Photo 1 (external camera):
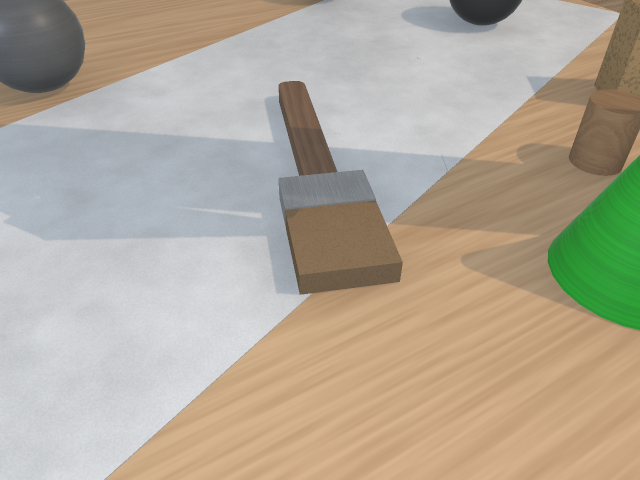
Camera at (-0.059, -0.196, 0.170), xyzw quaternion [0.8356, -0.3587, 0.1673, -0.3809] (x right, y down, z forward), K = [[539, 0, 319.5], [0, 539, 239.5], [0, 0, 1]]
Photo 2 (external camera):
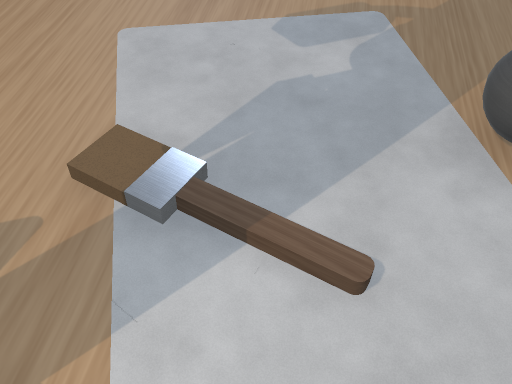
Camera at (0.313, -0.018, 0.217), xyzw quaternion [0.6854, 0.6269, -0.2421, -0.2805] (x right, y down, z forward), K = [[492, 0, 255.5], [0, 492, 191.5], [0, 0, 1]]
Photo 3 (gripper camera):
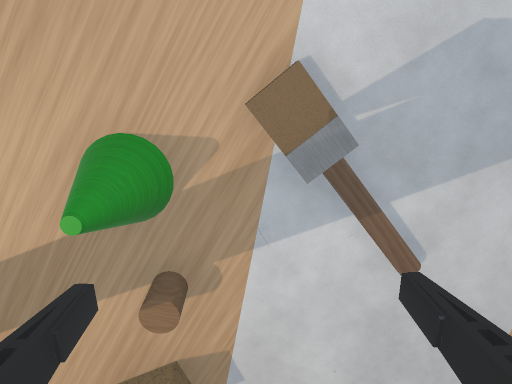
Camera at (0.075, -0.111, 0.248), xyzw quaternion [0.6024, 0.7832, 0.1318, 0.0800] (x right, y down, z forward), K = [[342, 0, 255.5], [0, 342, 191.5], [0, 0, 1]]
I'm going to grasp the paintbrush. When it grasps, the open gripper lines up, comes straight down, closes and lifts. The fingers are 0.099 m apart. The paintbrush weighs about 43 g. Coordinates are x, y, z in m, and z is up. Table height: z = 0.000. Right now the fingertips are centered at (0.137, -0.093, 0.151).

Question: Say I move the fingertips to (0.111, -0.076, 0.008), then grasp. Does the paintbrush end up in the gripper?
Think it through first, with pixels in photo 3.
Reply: Open fingertips: (209, 150) and (348, 146)
Their height above the table: 0.008 m
Way in: a finger hits the paintbrush at (353, 141).
Answer: No.
